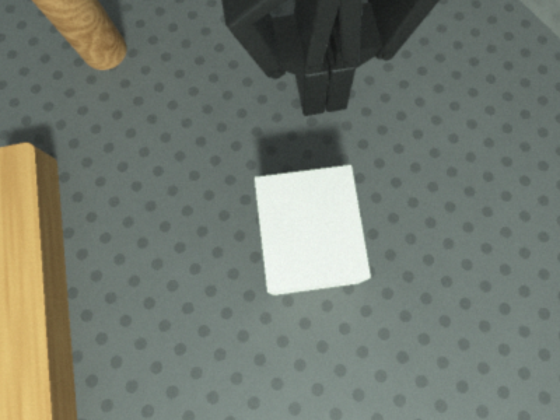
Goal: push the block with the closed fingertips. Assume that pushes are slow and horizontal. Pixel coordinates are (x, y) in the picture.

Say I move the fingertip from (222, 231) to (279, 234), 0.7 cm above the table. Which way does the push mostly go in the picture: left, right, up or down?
right

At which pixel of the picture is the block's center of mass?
(310, 233)

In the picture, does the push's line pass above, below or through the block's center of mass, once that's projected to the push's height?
Through it

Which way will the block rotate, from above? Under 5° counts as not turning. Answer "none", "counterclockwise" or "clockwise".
none
